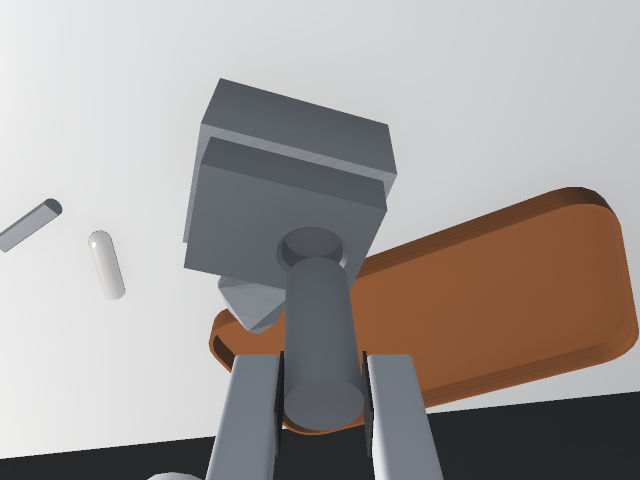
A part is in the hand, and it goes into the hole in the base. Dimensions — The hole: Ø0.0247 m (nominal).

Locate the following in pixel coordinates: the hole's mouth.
(312, 255)

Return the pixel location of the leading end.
(316, 281)

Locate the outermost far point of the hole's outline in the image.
(311, 277)

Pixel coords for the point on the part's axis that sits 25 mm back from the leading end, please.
(319, 328)

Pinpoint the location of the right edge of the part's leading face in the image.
(347, 281)

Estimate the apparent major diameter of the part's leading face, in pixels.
62

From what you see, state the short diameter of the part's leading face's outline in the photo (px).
48

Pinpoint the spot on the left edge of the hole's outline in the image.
(280, 253)

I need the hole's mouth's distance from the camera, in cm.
20.2 cm

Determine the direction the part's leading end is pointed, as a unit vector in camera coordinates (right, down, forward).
[-0.04, -0.57, 0.82]

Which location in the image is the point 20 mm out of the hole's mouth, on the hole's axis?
(310, 291)

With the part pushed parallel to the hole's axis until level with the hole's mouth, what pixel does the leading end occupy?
(317, 262)

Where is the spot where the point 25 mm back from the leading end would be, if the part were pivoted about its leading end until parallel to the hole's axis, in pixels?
(315, 332)

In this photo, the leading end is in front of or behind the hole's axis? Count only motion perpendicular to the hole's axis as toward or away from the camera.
behind

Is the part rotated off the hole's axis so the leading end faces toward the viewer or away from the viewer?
away

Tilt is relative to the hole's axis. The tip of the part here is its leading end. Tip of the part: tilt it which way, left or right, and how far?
3.4° to the right
